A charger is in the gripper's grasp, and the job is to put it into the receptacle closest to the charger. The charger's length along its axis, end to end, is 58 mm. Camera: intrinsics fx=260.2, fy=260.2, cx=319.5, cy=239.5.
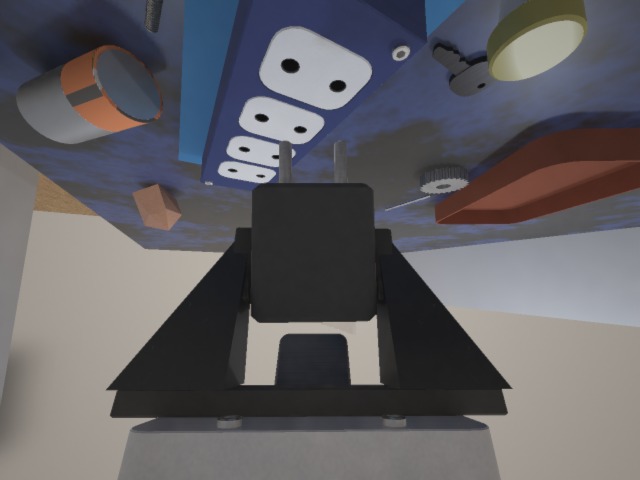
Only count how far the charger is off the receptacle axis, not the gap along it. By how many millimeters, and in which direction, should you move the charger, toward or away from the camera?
1.4 mm toward the camera

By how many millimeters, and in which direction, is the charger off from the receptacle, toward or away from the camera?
1.4 mm away from the camera

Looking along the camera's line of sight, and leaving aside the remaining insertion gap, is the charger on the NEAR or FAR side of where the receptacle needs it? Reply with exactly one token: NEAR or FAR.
FAR

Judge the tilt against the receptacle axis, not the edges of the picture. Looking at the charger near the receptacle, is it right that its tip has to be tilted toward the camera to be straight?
No

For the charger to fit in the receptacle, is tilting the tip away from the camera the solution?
Yes

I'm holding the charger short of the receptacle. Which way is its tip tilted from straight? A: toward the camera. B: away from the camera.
A

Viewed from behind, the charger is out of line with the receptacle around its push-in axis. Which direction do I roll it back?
Clockwise

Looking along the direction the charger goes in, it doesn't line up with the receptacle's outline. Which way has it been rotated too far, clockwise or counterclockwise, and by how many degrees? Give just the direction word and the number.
counterclockwise 28
